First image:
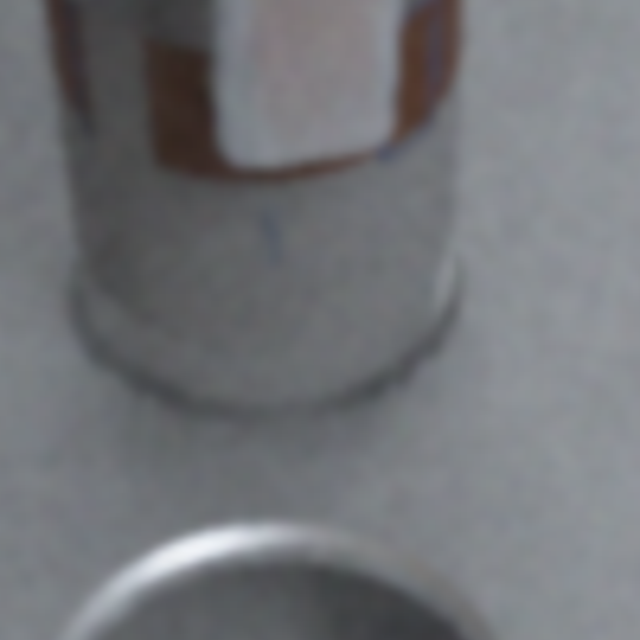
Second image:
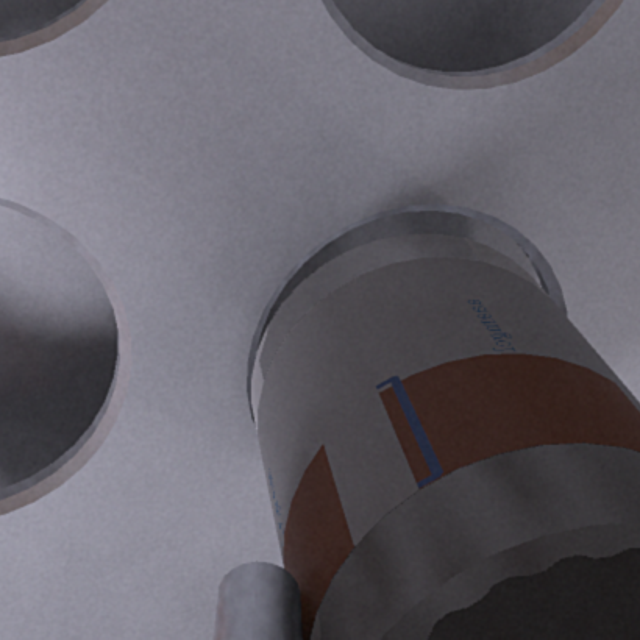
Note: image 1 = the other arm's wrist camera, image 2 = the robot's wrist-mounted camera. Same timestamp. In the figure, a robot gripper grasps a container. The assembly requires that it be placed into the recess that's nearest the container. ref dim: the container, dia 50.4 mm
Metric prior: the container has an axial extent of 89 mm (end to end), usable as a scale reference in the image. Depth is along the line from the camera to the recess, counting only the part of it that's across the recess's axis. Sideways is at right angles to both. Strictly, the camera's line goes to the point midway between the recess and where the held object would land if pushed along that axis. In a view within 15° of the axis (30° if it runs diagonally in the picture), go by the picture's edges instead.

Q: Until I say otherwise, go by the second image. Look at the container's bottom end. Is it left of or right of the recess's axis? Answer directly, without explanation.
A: Left
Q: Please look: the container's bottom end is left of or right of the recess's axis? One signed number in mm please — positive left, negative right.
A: 1.9
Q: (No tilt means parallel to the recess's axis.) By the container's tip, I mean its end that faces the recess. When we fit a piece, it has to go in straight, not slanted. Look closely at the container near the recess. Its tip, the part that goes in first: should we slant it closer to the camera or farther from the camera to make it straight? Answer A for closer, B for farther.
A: A
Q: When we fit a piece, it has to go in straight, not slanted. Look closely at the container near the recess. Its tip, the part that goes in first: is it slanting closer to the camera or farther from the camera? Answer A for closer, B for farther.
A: B
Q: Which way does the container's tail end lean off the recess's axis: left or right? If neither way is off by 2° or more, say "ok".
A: Left
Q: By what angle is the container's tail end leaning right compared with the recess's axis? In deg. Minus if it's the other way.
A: -5
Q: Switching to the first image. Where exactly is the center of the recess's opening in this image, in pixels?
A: [266, 284]
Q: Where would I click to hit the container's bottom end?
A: [268, 272]
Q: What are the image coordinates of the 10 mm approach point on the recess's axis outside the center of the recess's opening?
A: [263, 228]
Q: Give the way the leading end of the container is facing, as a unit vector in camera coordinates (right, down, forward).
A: [-0.04, 0.66, 0.75]
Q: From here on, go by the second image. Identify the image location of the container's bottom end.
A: [407, 377]
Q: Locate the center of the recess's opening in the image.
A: [412, 363]
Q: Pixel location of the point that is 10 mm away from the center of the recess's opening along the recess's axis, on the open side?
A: [433, 393]
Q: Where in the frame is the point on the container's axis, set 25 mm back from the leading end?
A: [449, 462]
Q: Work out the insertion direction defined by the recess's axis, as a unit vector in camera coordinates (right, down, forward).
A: [-0.22, -0.34, 0.91]
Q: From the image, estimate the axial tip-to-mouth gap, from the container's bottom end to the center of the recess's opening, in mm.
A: 3.9
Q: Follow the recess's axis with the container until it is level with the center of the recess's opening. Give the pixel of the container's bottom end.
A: [400, 366]
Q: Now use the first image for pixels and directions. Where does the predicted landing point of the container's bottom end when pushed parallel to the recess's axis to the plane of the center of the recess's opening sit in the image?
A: [269, 293]
